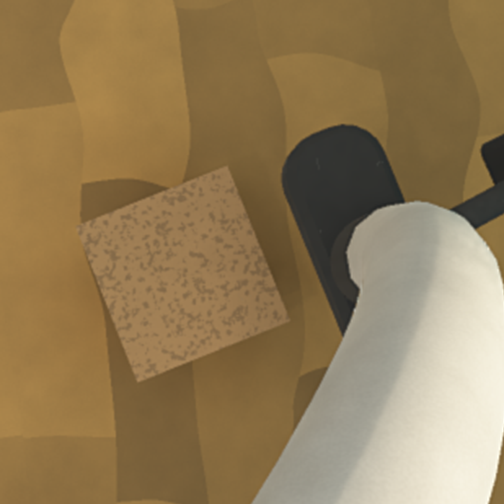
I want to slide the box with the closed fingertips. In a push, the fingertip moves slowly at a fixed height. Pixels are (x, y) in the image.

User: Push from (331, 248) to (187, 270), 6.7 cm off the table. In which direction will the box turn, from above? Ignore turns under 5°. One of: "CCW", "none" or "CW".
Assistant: none
